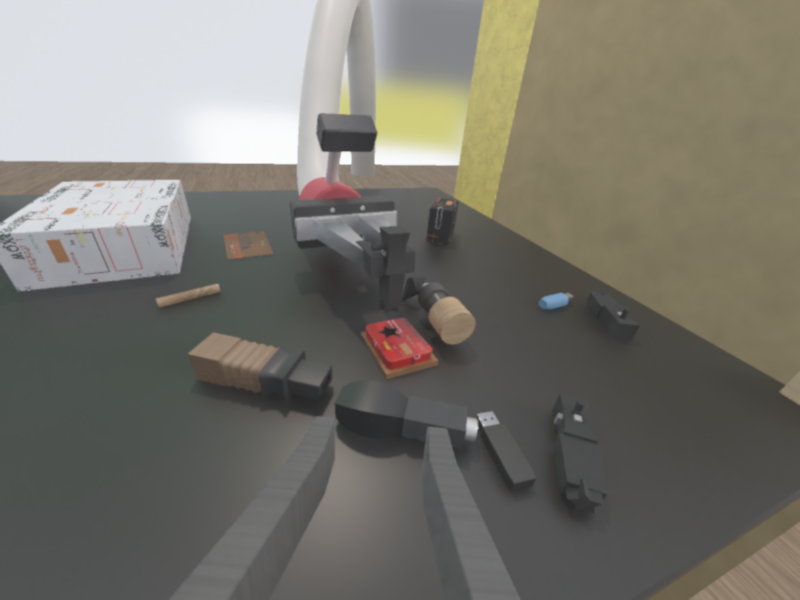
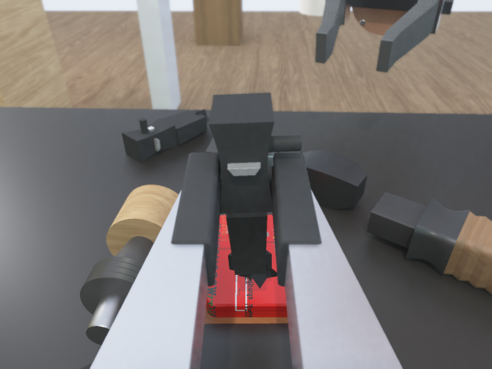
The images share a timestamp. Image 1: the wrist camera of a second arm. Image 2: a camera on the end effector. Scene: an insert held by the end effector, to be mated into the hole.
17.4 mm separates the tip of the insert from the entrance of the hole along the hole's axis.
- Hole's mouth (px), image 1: [389, 332]
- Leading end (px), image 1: [389, 308]
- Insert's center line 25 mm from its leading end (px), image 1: [390, 283]
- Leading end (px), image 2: [250, 264]
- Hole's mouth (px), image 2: [259, 270]
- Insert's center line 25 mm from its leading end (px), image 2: [248, 220]
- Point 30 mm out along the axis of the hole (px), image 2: [260, 224]
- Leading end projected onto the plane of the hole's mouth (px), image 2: [250, 289]
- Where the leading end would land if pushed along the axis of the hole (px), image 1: [388, 325]

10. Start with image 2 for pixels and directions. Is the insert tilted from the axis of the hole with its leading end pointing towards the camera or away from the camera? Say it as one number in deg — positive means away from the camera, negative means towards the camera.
-0.9

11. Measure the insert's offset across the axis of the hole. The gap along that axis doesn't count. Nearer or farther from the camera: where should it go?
farther

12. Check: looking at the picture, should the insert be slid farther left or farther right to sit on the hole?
Farther right

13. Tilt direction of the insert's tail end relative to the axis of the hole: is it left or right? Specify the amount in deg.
2.0 degrees left

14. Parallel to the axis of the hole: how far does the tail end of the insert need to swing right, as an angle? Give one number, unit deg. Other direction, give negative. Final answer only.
2.0

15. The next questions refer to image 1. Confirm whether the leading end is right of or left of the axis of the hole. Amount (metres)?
0.001 m left

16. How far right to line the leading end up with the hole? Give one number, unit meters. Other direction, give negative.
0.001
